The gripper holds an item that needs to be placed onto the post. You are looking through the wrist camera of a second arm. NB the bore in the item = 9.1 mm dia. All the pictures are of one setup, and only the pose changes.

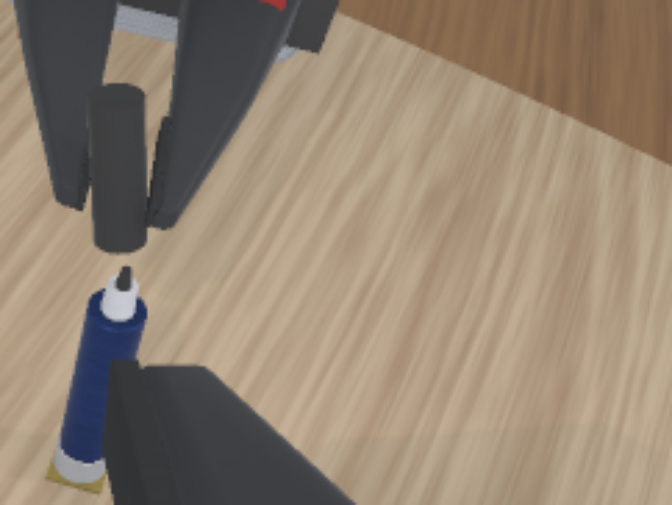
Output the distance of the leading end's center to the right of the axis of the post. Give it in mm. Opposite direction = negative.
-2.9
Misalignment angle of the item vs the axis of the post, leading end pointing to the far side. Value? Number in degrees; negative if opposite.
-9
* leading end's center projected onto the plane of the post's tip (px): (114, 269)

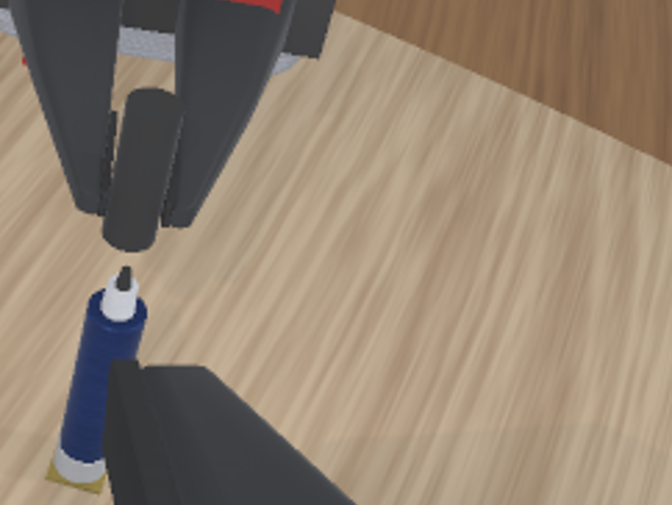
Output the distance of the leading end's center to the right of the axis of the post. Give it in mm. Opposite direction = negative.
-1.4
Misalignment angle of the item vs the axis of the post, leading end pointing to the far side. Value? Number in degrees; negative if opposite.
-2
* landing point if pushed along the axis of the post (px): (120, 268)

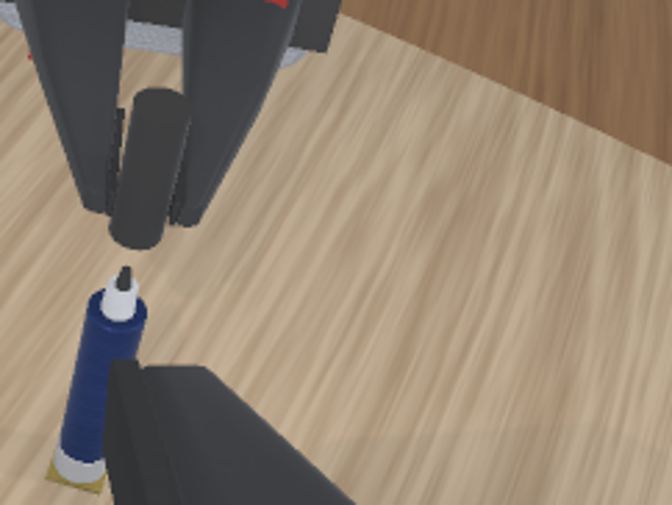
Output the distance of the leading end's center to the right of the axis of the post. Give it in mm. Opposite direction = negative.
0.0
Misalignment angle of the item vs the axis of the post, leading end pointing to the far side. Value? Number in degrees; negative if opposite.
0
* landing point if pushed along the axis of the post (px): (126, 269)

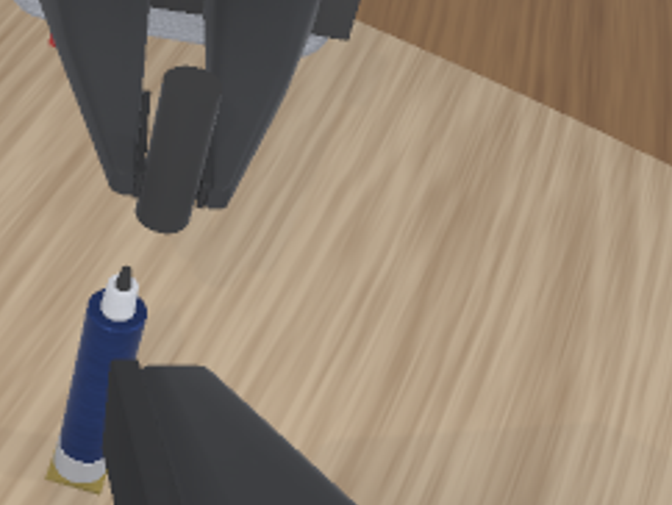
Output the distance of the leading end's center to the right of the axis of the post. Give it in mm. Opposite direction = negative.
5.0
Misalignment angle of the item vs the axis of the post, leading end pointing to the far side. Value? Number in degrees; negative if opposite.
-1
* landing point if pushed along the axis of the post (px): (148, 273)

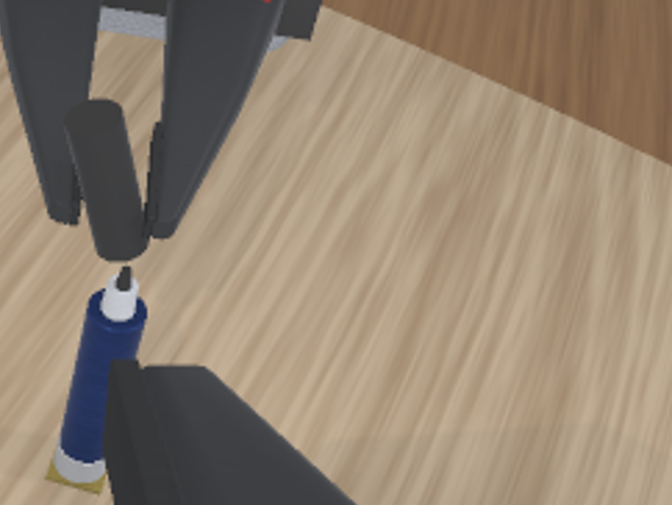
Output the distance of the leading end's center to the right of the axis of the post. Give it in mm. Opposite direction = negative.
-2.2
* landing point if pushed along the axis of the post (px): (115, 276)

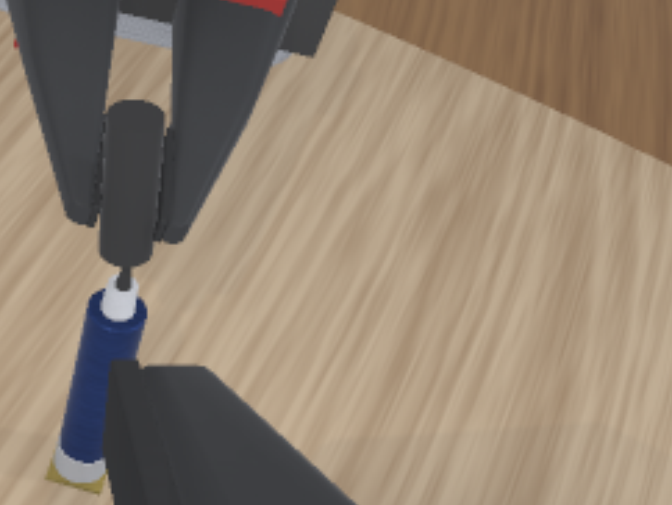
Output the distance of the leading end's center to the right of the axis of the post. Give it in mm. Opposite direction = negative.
-1.2
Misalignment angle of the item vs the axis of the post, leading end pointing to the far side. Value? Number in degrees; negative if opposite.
-4
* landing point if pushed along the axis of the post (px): (119, 278)

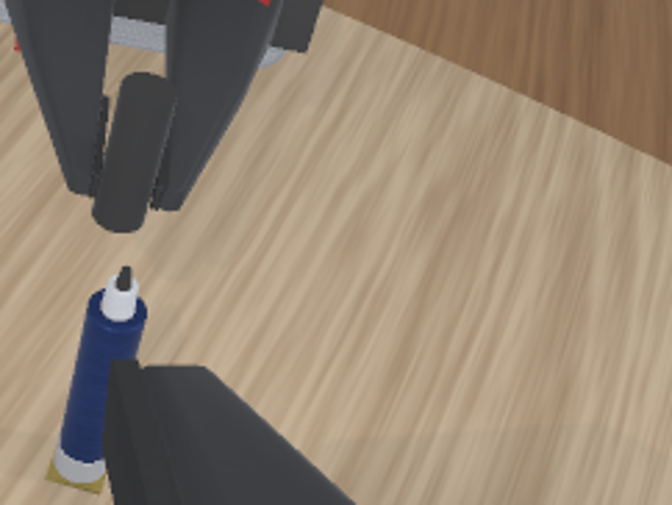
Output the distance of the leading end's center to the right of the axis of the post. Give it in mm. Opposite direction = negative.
-4.6
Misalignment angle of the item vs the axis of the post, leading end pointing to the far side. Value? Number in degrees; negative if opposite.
-1
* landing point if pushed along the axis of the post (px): (110, 248)
